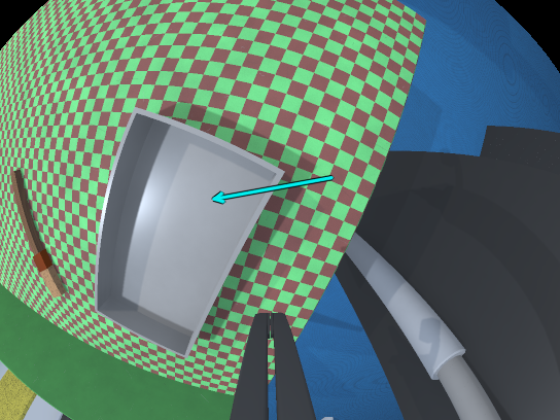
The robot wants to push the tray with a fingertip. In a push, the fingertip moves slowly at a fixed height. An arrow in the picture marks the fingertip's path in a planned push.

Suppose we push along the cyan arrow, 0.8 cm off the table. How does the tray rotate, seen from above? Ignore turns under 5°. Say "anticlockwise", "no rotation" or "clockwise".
anticlockwise
